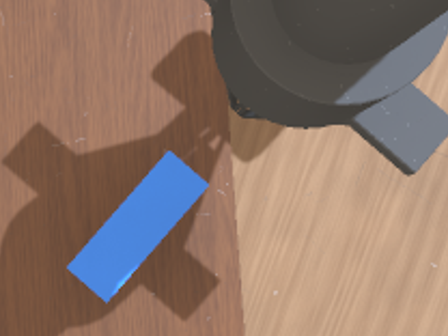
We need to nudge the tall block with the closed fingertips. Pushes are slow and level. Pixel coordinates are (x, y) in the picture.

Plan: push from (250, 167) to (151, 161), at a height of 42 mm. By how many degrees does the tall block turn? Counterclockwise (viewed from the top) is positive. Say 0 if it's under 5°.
11
